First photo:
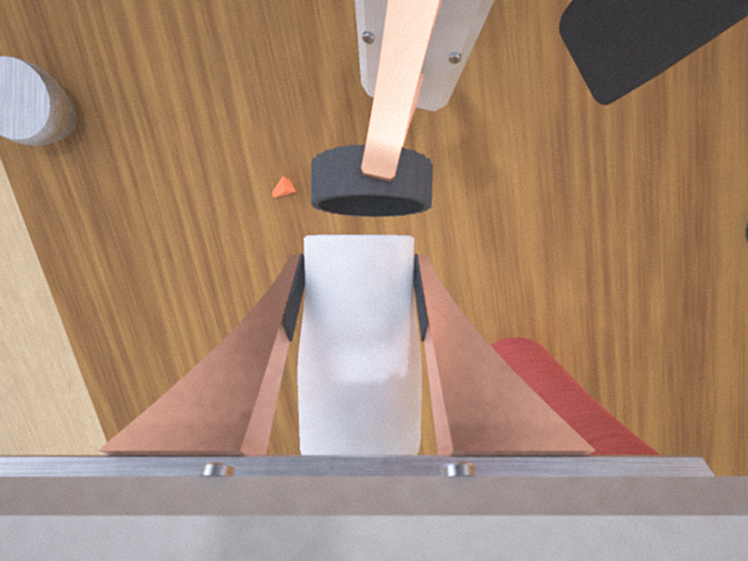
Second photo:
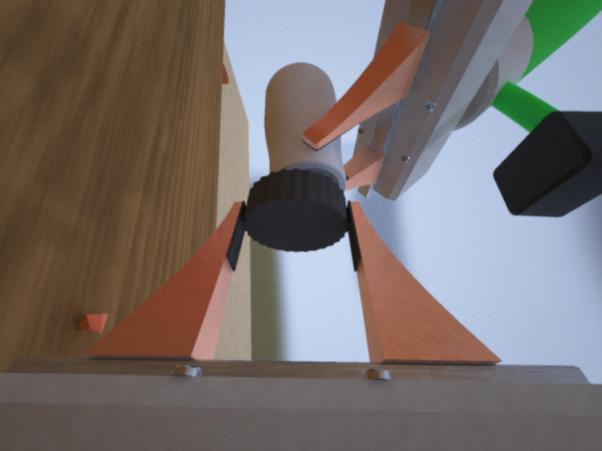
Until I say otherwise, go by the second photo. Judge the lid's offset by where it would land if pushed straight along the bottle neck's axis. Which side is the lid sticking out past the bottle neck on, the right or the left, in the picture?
left
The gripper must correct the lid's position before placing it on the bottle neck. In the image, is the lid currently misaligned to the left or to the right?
To the left
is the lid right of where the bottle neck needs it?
no
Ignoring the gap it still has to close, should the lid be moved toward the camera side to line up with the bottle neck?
No
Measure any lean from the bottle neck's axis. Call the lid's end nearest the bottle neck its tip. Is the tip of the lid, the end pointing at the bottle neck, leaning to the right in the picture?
Yes
